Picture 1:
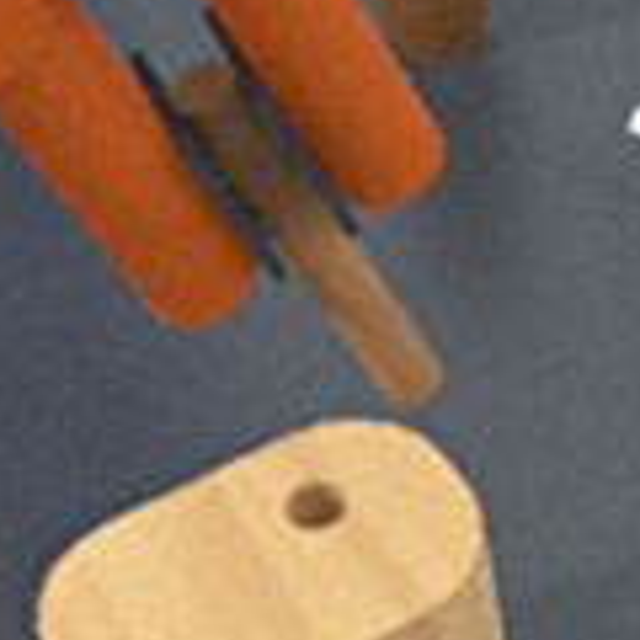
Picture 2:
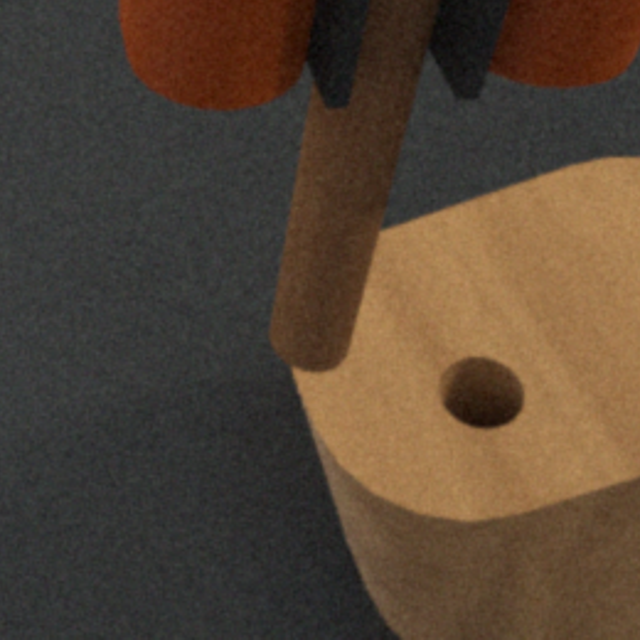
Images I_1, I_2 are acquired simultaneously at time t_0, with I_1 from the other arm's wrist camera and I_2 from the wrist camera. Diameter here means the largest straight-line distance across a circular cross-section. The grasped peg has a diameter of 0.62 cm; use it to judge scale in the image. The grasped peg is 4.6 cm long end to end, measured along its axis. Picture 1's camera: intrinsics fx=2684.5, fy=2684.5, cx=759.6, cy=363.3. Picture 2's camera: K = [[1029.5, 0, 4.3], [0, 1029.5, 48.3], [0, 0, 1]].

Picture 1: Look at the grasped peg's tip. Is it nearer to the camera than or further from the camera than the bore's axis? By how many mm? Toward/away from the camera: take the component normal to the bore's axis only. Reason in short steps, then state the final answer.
Picture 1: tip at [412, 378], bore at [315, 505]
Picture 2: tip at [309, 338], bore at [480, 391]
Let g be the gap along the axis, d the offset away from picture 1's camera, and s the offset to the right in picture 1
s ≈ 12.2 mm
In picture 1 it looks 10.0 mm out along the axis: 0.67 g + 0.74 d - 0.02 s = 10.0
In picture 2 it looks 3.8 mm out along the axis: 0.49 g - 0.87 d - 0.04 s = 3.8
Solving: g = 12.8 mm, d = 2.3 mm
Answer: Further, 2.3 mm

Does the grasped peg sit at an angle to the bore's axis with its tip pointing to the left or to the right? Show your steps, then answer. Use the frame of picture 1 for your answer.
Tip at [412, 378]
30 mm back along its center line: [285, 199]
If it were straight, that would be at [370, 155]
The difference has a component of 92.3 px to the left
At about 11.04 px/mm, that's 92.3 / 11.04 = 8.4 mm
Its top leans asin(8.4 / 30) = 16° that way, so its tip points to the right
Answer: Right

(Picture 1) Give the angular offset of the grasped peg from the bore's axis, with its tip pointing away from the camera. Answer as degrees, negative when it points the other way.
4

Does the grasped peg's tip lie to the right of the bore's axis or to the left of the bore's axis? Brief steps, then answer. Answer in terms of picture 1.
Tip at [412, 378], bore at [315, 505]
Gap along the axis ≈ 12.9 mm
Pushed straight in, it lands at [429, 463]
Its miss has a component of 120.2 px to the right
Scale that way ≈ 9.84 px/mm
Offset = 120.2 / 9.84 = 12.2 mm
Answer: Right

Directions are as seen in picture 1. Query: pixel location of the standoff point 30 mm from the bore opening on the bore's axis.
[265, 299]

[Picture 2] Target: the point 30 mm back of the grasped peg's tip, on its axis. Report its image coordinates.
[371, 47]

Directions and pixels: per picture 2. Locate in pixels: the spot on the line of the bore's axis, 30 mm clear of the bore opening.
[453, 161]

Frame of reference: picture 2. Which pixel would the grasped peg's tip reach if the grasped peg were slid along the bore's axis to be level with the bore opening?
[332, 419]

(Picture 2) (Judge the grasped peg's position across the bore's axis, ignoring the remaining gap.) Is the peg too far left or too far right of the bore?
left
